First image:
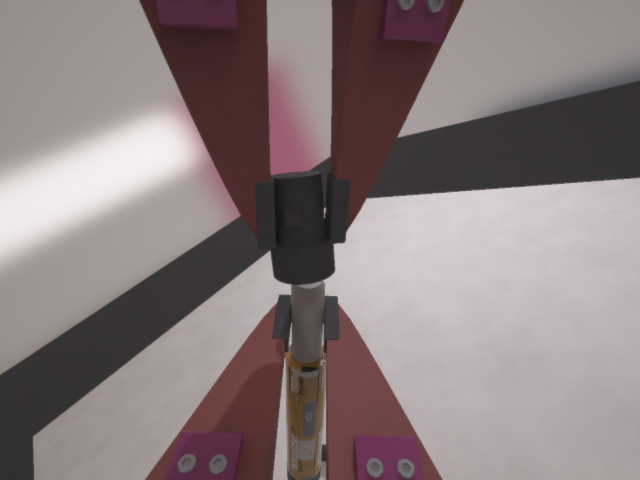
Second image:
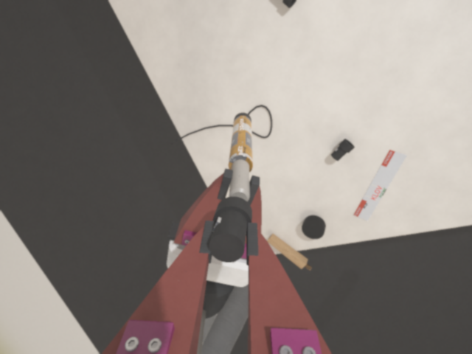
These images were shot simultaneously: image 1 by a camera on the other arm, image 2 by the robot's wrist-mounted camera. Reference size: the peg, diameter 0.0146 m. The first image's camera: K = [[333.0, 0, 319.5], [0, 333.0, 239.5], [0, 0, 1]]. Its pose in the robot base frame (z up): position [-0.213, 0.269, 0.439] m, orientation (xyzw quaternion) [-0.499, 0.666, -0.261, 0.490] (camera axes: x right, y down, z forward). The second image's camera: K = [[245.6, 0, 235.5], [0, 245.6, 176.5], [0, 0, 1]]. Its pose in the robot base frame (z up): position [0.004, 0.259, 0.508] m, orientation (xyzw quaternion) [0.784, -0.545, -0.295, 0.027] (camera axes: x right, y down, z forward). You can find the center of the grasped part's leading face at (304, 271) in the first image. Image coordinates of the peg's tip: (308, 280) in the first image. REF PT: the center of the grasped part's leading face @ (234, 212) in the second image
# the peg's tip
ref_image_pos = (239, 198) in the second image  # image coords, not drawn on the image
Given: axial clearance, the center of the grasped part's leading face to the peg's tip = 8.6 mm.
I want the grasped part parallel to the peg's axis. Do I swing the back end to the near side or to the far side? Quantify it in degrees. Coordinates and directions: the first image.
near side, 10.6°

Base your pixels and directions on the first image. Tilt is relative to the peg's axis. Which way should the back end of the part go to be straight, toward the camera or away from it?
Toward the camera, by 10.6°.

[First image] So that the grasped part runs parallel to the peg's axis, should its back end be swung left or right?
right

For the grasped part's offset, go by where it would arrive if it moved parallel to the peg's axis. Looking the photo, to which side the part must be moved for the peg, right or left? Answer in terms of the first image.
Right

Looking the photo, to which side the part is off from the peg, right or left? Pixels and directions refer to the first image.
Left

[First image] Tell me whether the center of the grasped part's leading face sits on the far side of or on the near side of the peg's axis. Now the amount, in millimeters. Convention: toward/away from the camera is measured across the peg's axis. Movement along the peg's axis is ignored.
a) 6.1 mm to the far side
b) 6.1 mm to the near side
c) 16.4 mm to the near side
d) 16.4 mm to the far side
b

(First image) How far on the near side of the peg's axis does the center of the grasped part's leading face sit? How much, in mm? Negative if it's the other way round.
6.1

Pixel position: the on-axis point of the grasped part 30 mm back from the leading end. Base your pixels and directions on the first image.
(297, 196)

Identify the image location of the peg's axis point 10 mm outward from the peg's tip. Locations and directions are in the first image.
(308, 260)

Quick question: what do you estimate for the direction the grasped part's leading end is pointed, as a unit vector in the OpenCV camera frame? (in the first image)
[0.08, 0.95, 0.30]

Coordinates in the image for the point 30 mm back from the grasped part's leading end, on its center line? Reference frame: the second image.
(228, 239)

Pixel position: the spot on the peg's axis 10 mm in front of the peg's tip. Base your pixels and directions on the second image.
(238, 207)

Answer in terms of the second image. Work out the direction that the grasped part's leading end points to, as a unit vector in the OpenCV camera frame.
[0.10, -0.37, 0.92]

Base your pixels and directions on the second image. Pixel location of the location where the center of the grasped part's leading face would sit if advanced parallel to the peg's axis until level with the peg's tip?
(234, 204)

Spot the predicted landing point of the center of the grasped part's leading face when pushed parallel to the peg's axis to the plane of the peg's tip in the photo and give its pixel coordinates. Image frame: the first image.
(304, 289)

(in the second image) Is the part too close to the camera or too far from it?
Too far

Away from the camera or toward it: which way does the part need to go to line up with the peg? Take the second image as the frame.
toward
